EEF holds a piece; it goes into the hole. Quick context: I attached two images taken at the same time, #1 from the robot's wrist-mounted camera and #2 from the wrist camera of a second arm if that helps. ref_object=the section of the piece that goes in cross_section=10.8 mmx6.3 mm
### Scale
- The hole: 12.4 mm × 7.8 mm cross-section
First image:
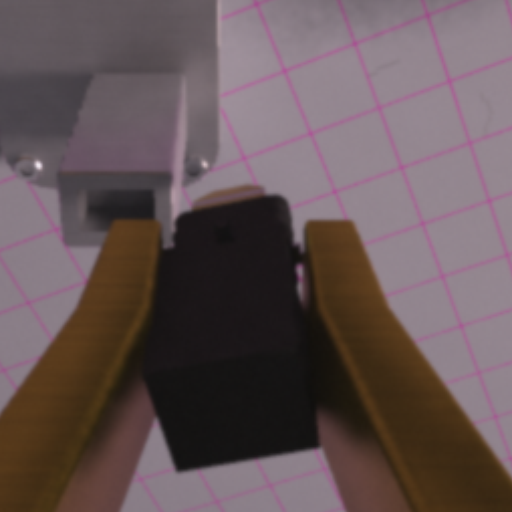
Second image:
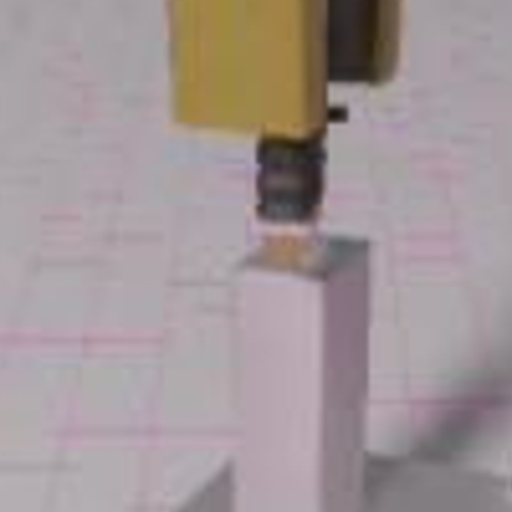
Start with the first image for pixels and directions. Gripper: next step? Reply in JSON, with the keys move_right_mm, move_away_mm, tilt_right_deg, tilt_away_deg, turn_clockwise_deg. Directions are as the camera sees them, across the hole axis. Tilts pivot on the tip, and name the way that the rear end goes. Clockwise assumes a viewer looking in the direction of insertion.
{"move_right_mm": -17.8, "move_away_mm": 8.1, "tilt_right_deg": 0, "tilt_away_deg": 0, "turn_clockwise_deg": 13}

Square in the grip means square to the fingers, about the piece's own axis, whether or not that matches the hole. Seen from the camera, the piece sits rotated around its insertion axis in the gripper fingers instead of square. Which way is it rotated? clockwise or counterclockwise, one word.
counterclockwise

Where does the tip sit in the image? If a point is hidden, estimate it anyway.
(233, 196)

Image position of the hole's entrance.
(116, 210)

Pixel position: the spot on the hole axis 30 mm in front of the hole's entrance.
(92, 321)

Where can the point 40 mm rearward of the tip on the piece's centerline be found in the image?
(233, 361)

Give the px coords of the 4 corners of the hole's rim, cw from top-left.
(76, 189), (154, 189), (156, 231), (80, 231)

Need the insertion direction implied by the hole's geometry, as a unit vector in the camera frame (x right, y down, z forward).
[0.00, -0.48, 0.88]

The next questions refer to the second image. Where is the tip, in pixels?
(290, 261)

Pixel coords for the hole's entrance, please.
(303, 253)

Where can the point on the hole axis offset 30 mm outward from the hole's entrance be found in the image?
(307, 37)

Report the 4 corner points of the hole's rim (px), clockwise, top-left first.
(259, 263), (294, 236), (346, 243), (312, 270)

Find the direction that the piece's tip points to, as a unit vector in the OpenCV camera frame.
[0.05, 0.89, 0.45]

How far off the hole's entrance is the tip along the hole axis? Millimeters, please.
6 mm

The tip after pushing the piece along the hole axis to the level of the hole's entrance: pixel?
(289, 302)

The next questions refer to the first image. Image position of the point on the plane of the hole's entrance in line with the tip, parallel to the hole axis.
(233, 179)
